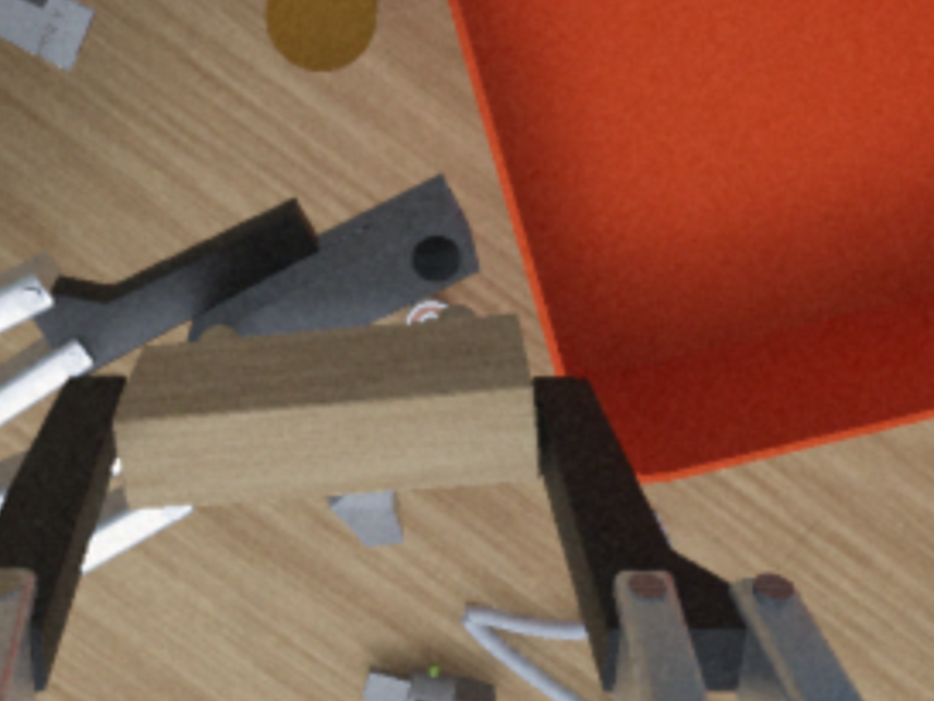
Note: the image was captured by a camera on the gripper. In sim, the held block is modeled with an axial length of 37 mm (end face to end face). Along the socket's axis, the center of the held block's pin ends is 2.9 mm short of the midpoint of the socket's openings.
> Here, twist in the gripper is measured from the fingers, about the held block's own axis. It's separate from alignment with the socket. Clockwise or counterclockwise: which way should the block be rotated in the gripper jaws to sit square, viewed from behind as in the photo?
Clockwise
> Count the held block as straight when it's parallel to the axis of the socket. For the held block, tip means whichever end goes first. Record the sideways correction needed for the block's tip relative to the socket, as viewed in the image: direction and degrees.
Left, 2°
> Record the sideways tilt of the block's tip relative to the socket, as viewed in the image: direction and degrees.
Right, 2°
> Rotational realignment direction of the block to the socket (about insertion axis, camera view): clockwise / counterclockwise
counterclockwise
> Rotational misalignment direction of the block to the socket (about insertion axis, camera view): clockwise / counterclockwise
clockwise
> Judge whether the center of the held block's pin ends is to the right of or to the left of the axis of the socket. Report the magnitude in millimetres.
Right, 1.5 mm
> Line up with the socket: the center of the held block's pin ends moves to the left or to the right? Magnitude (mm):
Left, 1.5 mm
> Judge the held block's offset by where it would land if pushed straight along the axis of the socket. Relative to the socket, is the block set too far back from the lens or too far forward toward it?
Too far back from the lens, 3.1 mm.
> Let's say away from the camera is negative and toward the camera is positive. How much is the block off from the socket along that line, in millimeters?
-3.1 mm
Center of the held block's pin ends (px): (338, 333)
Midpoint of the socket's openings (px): (330, 310)
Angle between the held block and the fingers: 3°
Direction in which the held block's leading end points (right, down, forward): [0.04, -0.31, 0.95]
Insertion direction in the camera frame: [0.00, -0.29, 0.96]
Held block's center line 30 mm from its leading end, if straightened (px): (335, 422)
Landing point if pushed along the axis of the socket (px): (338, 325)
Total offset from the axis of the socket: 3.4 mm
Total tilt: 3°
